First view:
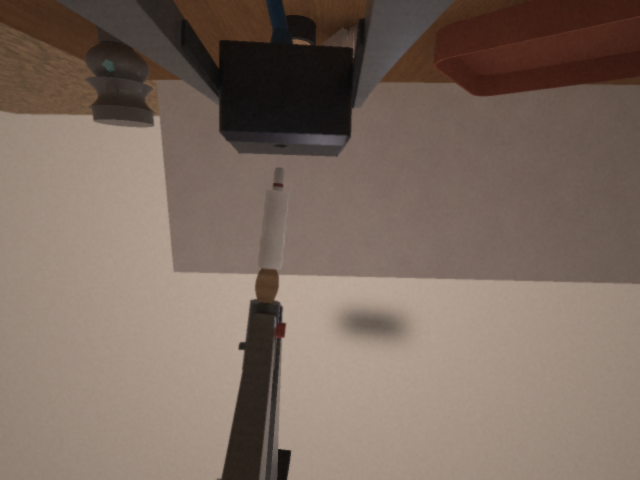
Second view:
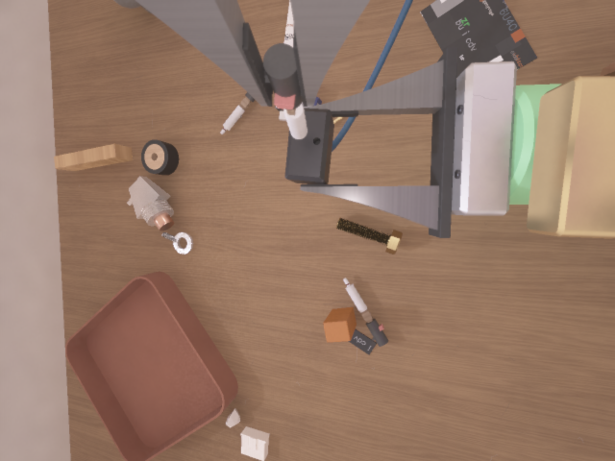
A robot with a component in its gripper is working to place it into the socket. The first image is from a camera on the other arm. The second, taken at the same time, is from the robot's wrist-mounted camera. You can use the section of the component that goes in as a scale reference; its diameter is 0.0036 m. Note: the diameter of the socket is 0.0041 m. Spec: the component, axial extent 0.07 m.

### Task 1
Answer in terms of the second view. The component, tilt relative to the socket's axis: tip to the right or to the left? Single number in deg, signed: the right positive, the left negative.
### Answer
-6

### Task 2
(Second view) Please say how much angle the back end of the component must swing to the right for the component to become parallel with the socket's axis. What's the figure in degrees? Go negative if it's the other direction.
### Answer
-6

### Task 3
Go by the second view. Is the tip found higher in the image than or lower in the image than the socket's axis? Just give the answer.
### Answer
Higher

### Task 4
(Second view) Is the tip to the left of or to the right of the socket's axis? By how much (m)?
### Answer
Left, 0.0081 m

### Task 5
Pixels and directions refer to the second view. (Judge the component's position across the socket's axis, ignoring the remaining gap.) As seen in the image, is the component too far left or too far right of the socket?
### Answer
Too far left

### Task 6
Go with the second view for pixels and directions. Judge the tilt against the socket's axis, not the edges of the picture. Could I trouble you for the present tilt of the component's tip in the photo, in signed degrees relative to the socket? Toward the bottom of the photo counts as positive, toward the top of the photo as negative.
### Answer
+5°

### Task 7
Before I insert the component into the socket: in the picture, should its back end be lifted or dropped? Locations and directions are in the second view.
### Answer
Dropped
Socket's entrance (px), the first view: [280, 145]
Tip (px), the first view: [279, 168]
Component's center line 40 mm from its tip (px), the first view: [267, 283]
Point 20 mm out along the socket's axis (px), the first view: [279, 208]
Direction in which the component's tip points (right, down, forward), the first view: [0.10, -0.99, 0.02]
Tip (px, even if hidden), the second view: [300, 136]
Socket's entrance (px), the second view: [316, 141]
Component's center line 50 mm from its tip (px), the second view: [288, 92]
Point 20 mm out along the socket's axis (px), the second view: [311, 131]
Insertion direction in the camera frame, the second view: [0.16, -0.07, 0.98]
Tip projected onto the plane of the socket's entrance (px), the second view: [302, 138]
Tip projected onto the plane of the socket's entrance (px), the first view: [280, 151]
